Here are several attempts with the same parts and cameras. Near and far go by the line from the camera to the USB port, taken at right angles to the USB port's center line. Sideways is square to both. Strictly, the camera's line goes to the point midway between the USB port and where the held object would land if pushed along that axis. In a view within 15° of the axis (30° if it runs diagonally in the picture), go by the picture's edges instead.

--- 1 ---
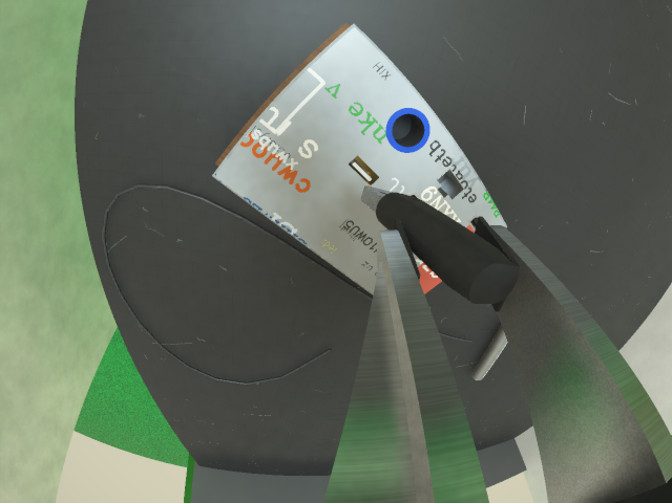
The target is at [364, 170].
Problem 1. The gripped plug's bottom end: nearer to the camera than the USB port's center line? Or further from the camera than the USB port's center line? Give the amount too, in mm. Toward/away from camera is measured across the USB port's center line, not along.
0 mm

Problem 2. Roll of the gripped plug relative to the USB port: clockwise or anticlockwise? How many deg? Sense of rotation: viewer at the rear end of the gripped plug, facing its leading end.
27.8° anticlockwise

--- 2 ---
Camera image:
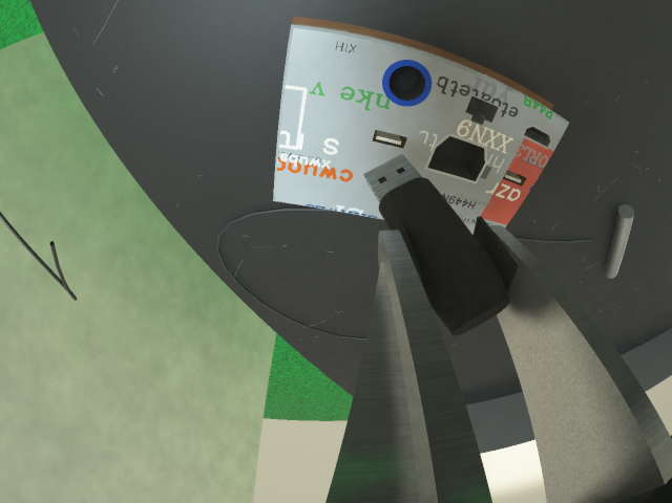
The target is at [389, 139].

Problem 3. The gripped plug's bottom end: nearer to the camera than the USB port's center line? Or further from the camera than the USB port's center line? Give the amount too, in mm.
5 mm nearer

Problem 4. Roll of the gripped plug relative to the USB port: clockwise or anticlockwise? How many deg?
35.5° anticlockwise

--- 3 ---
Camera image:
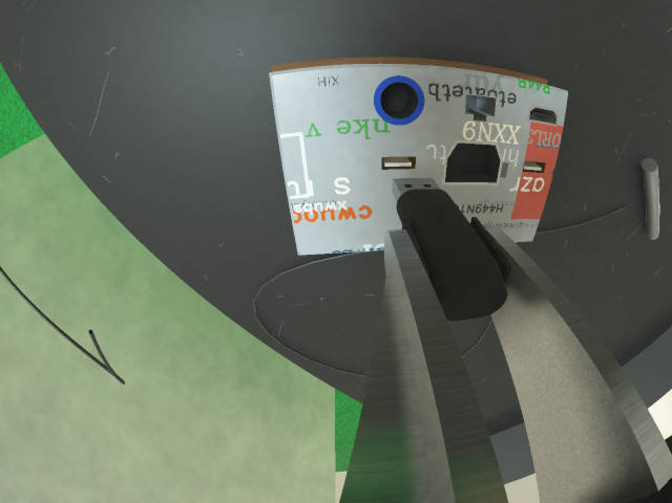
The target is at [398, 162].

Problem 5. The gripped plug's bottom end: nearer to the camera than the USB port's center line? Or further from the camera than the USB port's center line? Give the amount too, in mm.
0 mm

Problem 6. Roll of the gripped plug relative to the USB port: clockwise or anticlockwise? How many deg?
0.0°

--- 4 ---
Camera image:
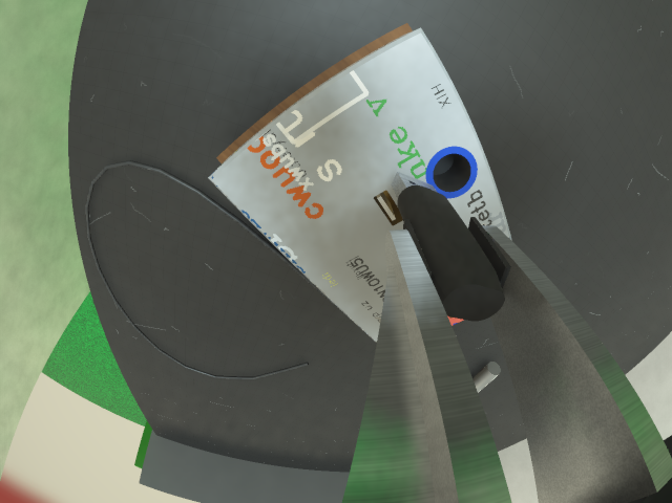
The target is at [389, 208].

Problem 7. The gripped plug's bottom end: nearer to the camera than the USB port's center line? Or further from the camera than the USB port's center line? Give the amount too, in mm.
5 mm nearer

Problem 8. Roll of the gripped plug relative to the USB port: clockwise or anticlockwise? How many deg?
35.9° anticlockwise

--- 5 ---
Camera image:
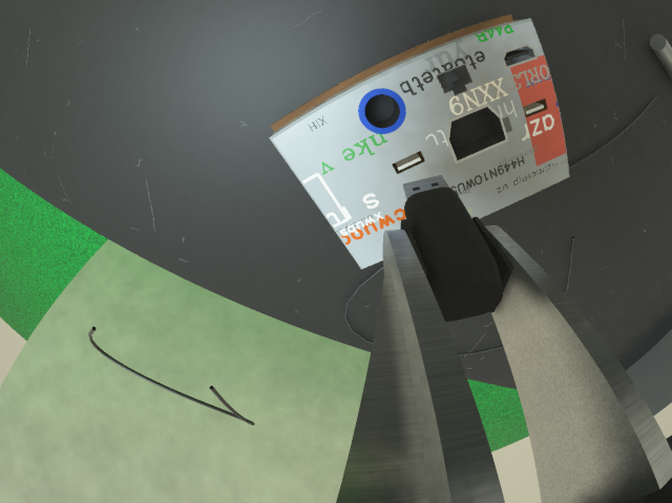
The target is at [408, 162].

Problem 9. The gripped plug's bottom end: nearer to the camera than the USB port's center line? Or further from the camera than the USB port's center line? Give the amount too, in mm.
2 mm nearer

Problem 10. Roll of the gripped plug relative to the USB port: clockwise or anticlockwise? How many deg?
10.9° clockwise

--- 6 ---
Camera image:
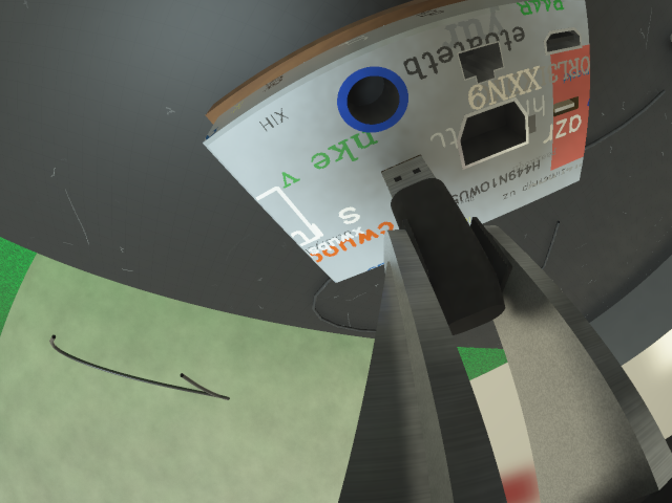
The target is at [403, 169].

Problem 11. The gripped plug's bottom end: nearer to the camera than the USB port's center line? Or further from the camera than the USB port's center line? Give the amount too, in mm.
0 mm

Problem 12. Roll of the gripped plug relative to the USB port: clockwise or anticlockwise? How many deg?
0.0°

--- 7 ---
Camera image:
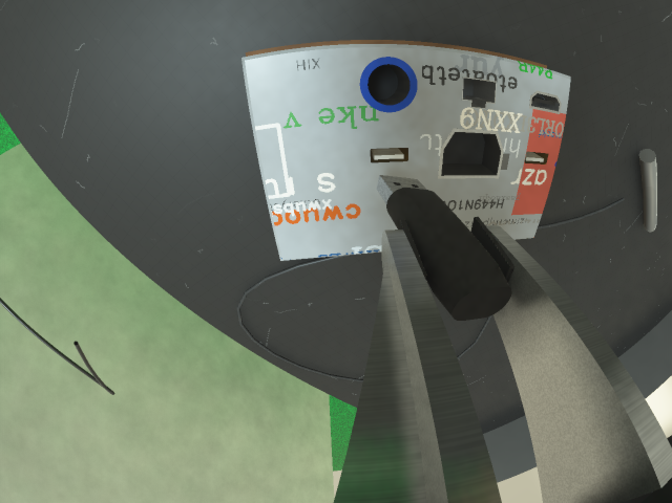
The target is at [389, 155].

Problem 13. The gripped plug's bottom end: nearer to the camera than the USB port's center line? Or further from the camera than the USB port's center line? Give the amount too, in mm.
4 mm further

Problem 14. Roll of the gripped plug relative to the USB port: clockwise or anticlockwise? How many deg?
11.8° clockwise

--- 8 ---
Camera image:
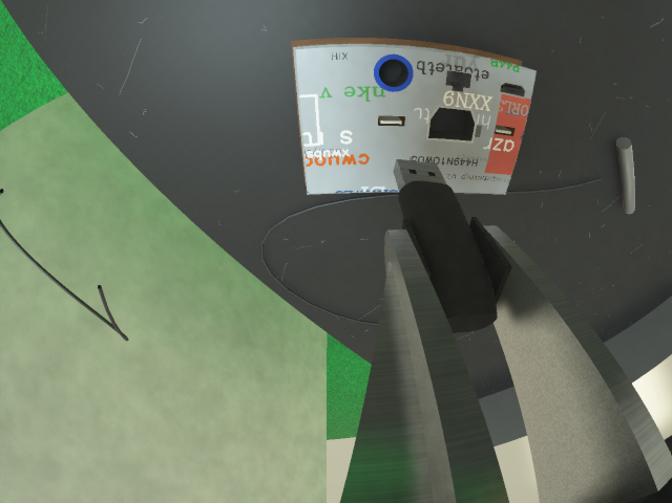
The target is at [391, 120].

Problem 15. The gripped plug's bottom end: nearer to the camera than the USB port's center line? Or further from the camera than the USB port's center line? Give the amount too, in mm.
4 mm nearer

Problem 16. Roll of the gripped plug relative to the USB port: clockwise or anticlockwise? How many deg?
6.7° clockwise
